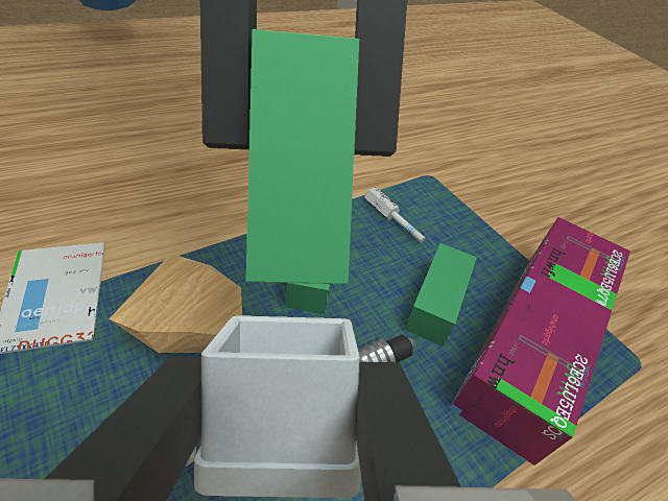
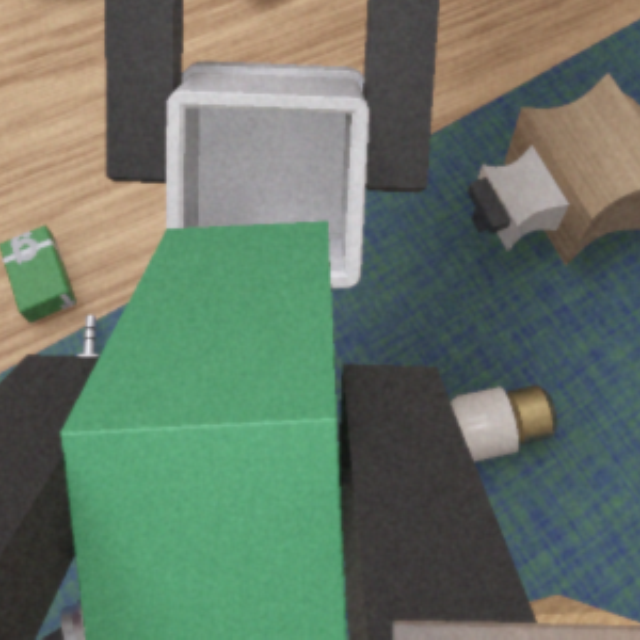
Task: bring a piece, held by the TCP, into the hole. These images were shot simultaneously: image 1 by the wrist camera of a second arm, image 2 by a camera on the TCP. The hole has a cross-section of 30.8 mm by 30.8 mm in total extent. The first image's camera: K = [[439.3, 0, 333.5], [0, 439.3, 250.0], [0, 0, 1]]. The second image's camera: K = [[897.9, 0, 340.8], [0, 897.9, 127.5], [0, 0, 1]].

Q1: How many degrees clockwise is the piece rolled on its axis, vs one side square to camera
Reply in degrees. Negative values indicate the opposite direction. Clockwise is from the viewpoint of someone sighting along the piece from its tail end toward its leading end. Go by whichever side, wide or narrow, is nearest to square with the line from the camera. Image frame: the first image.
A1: -2
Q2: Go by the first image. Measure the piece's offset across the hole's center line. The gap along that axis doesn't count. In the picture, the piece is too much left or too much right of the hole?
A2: Too much right
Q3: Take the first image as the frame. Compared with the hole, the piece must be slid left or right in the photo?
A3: Left
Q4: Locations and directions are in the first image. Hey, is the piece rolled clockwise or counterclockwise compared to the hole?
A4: Counterclockwise
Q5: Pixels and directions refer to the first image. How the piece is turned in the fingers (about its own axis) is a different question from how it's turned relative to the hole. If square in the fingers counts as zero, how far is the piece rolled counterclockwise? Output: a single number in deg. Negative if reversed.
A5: 5
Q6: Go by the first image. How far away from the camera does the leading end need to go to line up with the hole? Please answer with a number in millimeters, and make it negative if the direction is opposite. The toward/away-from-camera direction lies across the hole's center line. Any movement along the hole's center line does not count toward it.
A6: -16
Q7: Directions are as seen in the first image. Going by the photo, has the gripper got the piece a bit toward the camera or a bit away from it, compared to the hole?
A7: A bit away from the camera, 16 mm.
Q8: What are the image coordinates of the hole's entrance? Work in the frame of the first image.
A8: (286, 333)
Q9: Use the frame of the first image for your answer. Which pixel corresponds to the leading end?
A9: (296, 275)
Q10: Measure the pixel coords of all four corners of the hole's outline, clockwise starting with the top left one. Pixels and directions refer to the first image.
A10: (240, 317), (341, 320), (346, 354), (215, 350)
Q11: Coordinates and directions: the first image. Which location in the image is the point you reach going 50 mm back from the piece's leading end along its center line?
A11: (302, 107)
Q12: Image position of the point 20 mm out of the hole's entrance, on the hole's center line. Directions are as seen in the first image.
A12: (288, 260)
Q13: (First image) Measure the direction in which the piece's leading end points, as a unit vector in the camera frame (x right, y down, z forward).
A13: [-0.04, 1.00, 0.09]
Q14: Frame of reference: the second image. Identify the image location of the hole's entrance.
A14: (265, 192)
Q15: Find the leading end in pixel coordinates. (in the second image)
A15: (252, 300)
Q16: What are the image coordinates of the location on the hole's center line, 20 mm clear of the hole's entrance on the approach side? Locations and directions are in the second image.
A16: (260, 224)
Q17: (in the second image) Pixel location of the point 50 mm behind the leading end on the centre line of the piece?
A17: (223, 462)
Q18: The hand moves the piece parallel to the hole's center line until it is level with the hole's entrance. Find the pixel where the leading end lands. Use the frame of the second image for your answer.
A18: (256, 272)
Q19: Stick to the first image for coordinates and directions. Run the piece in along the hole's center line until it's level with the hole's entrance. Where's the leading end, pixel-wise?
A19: (295, 319)
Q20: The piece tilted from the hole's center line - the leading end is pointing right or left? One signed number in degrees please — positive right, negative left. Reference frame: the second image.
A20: 0
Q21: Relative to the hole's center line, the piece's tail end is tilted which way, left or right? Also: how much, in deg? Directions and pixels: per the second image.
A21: 0°
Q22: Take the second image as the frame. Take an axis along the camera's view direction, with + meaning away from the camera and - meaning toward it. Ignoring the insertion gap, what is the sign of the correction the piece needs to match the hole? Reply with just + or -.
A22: -
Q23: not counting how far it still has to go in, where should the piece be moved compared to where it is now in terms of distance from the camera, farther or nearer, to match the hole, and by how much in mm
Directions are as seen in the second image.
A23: nearer, 16 mm
